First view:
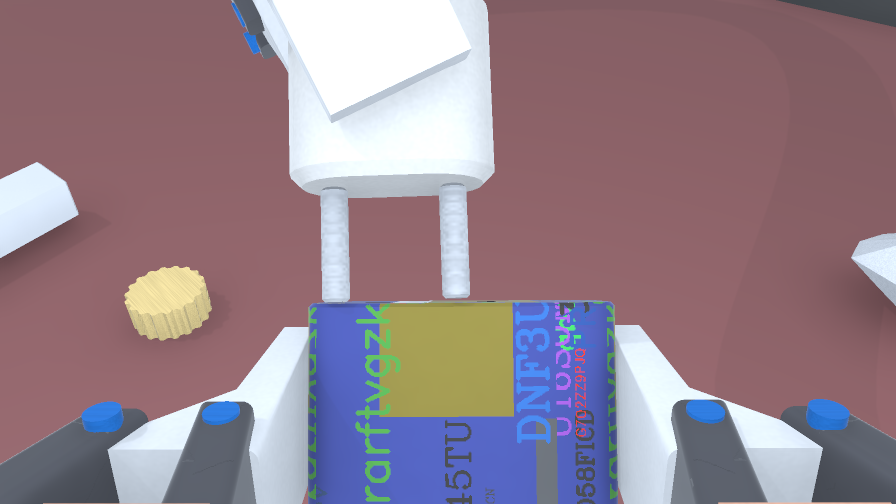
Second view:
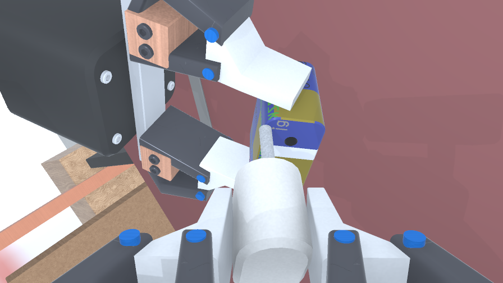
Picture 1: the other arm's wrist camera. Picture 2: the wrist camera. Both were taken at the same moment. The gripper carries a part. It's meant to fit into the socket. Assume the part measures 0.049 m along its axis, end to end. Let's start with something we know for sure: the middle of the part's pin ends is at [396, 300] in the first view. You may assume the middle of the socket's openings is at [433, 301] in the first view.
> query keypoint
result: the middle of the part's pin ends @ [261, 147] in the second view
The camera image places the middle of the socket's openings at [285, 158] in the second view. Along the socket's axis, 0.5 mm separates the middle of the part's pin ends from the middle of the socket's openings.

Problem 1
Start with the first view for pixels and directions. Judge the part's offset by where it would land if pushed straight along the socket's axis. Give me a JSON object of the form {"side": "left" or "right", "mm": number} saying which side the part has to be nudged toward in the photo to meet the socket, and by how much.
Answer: {"side": "right", "mm": 6.1}

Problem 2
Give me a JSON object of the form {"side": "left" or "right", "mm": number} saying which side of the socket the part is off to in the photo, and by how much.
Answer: {"side": "left", "mm": 6.1}

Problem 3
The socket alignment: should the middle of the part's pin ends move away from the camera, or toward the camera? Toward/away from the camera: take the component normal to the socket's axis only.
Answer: away

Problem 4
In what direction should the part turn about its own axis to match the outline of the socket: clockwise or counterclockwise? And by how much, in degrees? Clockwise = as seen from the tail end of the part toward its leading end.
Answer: clockwise, 1.3 degrees

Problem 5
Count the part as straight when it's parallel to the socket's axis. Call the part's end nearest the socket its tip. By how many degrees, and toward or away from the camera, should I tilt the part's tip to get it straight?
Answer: 3.0 degrees, away from the camera.

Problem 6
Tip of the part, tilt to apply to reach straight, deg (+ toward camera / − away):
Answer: -3.0°

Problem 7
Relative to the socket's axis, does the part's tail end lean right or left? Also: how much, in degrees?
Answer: left, 1.4 degrees

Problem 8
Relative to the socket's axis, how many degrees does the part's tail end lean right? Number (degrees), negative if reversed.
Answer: -1.4

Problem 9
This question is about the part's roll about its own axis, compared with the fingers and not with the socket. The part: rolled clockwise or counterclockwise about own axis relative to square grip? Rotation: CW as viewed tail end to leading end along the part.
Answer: clockwise
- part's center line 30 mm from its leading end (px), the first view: [391, 115]
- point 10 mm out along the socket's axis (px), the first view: [432, 244]
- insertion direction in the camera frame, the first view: [0.01, 1.00, -0.05]
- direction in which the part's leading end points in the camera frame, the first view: [0.03, 0.99, -0.10]
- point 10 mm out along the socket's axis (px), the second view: [286, 179]
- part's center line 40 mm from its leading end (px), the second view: [269, 245]
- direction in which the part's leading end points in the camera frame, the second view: [-0.04, -0.72, 0.70]
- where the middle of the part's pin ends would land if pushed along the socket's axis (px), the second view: [261, 146]
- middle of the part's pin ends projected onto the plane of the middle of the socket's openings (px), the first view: [396, 303]

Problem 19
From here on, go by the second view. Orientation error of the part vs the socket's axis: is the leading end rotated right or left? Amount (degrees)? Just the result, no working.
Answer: left, 3.2 degrees

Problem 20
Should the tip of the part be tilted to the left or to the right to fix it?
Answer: The tip should be tilted to the right.

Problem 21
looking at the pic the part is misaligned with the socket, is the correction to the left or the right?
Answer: to the right

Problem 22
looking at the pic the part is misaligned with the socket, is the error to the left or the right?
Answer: to the left

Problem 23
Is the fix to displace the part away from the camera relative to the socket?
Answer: Yes

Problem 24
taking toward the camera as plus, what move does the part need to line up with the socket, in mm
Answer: -7.4 mm
